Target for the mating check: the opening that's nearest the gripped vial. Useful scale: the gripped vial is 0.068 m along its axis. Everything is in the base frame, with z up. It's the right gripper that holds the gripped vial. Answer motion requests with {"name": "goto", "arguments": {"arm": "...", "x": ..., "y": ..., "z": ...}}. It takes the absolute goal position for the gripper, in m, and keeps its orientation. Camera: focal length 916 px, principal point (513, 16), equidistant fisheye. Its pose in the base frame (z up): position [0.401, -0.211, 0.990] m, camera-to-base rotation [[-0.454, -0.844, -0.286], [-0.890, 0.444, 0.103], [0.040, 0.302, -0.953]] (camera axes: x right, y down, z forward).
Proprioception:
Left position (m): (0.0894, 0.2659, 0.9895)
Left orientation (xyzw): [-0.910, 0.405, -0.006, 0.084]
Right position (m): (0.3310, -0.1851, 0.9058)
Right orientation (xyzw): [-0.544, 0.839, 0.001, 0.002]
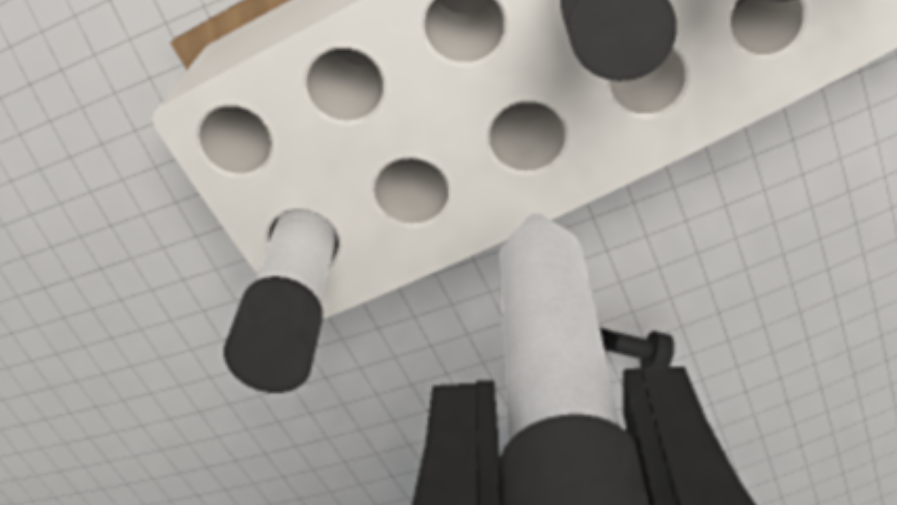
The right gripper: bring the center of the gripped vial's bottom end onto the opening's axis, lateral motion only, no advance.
{"name": "goto", "arguments": {"arm": "right", "x": 0.3315, "y": -0.1857, "z": 0.9058}}

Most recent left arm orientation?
[-0.910, 0.405, -0.006, 0.084]

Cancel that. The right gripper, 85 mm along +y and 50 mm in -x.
{"name": "goto", "arguments": {"arm": "right", "x": 0.2810, "y": -0.1001, "z": 0.9058}}
